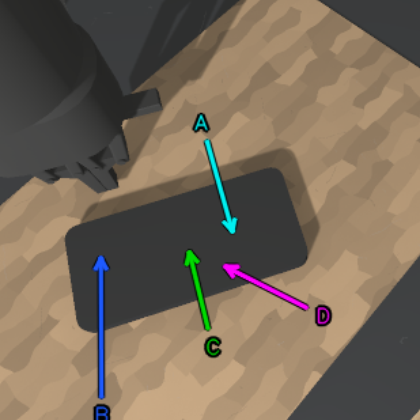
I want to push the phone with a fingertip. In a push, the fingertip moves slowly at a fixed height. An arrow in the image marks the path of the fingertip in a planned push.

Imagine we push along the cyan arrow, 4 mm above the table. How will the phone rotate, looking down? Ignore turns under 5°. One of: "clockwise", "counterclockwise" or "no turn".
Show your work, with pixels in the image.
The push goes from (207, 141) to (232, 231).
In the image, it goes mostly down.
The center of mass is at (187, 246).
The push's line passes right of the center of mass.
Pushing down, right of the center of mass, turns it clockwise.
Answer: clockwise
